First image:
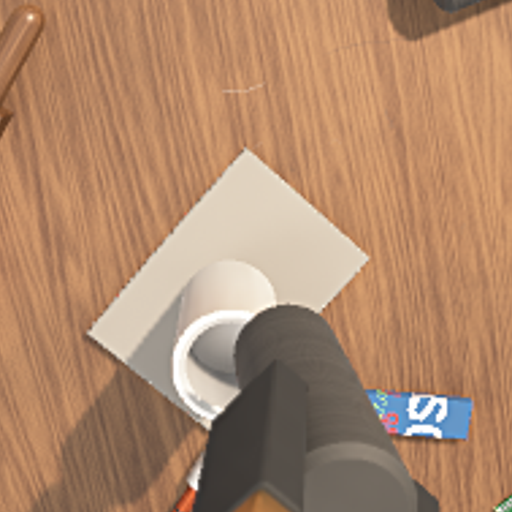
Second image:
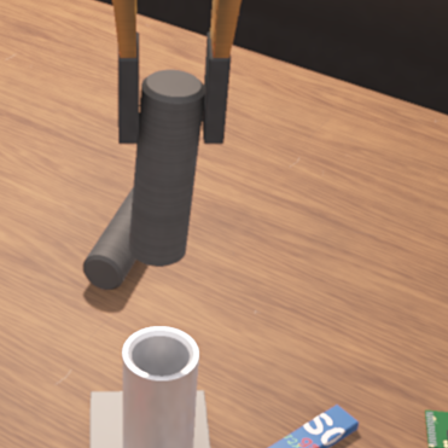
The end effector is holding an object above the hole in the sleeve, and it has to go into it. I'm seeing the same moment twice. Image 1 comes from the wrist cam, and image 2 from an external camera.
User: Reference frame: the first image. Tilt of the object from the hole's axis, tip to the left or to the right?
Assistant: left
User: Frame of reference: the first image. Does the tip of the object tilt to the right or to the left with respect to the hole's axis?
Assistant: left
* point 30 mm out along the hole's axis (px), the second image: (162, 304)
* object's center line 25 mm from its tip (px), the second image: (161, 207)
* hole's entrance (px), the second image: (160, 352)
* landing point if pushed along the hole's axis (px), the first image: (275, 310)
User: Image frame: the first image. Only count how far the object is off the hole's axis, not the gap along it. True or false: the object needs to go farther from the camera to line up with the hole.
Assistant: True
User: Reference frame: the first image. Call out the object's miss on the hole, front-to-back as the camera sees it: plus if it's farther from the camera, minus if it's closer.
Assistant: -16 mm
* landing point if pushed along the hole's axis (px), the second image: (155, 320)
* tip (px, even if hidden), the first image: (285, 352)
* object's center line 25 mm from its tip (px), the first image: (297, 387)
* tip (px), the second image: (156, 251)
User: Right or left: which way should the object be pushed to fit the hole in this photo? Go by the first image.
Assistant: It should be pushed to the left.
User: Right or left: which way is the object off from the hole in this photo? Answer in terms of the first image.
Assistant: It's off to the right.
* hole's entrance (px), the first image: (231, 368)
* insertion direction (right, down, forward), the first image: [-0.11, -0.40, 0.91]
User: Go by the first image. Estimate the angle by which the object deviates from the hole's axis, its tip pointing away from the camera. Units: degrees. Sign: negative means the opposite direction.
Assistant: -2
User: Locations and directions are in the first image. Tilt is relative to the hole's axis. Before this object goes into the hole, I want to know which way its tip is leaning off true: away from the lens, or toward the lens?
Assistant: Toward the lens
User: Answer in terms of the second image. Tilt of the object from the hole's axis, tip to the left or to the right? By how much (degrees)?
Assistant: 3° left
